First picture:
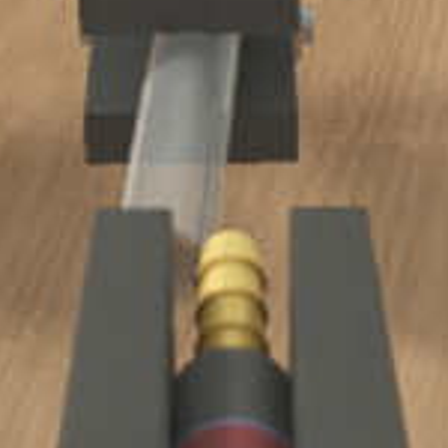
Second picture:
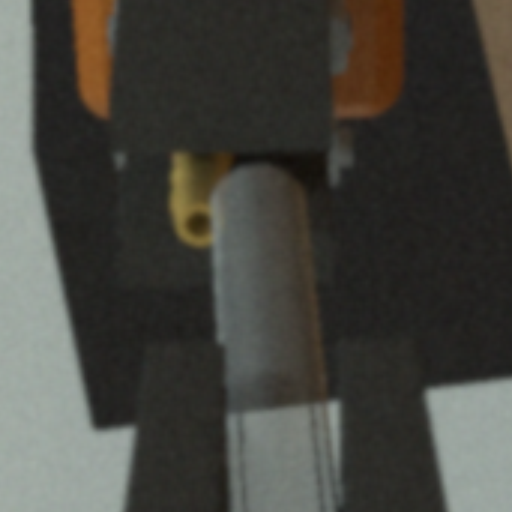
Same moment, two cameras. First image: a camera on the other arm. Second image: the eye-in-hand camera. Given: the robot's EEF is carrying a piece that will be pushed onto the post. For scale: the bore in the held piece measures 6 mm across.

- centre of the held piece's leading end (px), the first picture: (161, 269)
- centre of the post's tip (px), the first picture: (231, 254)
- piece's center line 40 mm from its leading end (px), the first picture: (195, 49)
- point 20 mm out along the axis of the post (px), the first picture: (229, 123)
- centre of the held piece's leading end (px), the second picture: (257, 202)
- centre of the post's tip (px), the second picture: (199, 224)
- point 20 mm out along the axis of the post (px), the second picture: (195, 343)
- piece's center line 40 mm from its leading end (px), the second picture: (282, 492)
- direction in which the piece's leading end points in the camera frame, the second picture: [-0.07, -0.61, 0.79]
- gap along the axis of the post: 6.0 mm
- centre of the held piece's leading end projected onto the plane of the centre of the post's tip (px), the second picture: (257, 169)
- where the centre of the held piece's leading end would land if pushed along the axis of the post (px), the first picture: (160, 311)
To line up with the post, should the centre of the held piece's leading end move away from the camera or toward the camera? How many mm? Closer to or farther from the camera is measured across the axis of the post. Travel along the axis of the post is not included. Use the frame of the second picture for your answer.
away, 5.9 mm
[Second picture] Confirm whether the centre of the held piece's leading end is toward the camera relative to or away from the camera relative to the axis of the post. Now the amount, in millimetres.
toward, 5.9 mm
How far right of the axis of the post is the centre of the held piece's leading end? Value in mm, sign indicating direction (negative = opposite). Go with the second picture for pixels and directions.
5.2
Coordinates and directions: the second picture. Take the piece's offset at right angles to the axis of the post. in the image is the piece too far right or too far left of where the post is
too far right
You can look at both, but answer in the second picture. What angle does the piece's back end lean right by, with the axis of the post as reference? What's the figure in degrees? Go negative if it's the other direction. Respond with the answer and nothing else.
3
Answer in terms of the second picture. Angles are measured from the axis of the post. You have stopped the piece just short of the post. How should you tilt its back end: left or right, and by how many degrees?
Left, 3°
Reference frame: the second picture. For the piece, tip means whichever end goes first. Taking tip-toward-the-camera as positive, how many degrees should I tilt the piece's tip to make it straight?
-3 degrees
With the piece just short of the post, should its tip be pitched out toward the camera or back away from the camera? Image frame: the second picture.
Back away from the camera
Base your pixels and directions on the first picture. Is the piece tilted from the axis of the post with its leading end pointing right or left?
left
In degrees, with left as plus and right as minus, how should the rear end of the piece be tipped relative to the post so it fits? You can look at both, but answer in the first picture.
+4°
